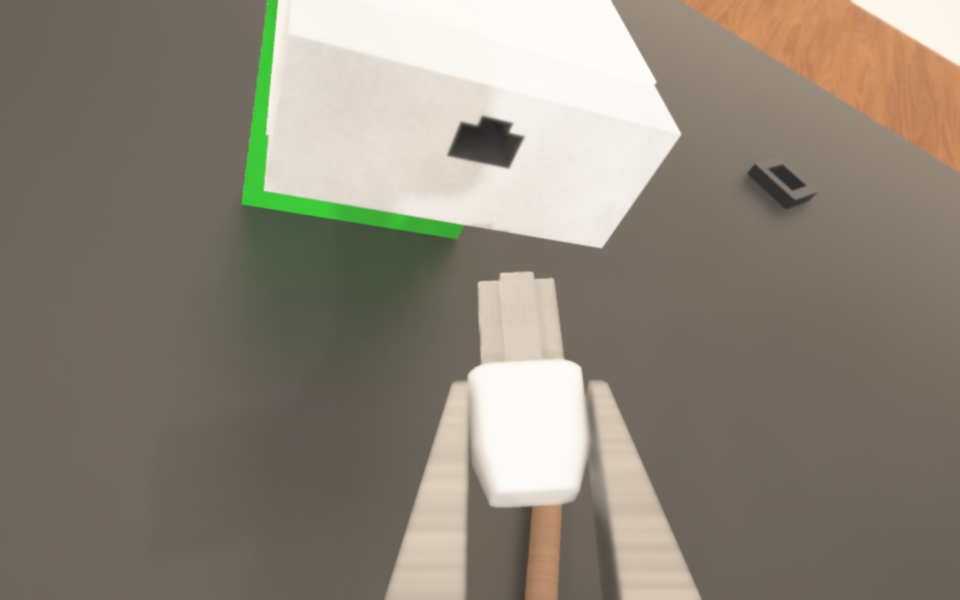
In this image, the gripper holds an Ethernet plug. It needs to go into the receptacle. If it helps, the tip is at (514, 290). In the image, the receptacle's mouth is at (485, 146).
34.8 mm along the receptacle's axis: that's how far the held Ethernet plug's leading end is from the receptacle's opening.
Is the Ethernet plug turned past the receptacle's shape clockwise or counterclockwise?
counterclockwise

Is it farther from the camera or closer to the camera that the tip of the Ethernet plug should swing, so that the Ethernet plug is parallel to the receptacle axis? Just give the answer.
Farther

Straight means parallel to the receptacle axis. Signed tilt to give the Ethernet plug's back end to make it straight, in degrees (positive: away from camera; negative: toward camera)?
-9°

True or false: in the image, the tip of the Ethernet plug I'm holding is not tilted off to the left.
True

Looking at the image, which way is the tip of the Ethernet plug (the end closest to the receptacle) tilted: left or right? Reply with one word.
right

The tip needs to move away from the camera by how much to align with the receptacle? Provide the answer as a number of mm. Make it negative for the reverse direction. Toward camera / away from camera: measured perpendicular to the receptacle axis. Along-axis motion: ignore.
-1

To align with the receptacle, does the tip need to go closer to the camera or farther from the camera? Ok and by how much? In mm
Closer, 1 mm
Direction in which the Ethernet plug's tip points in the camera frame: [-0.05, -0.87, 0.48]
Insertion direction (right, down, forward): [-0.15, -0.77, 0.62]
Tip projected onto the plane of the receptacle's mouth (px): (481, 151)
